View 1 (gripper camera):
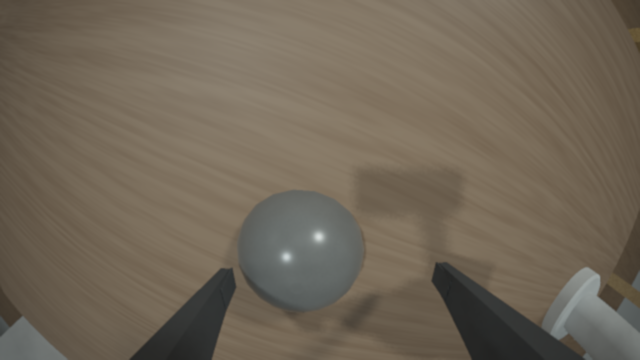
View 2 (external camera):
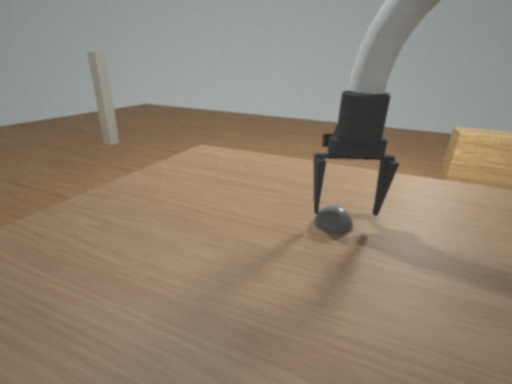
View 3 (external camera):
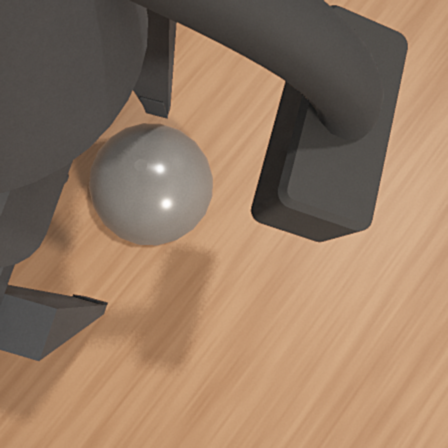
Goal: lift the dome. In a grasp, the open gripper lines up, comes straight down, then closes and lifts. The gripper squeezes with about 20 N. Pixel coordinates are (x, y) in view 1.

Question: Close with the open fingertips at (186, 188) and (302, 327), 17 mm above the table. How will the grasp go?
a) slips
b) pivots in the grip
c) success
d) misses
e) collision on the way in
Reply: a
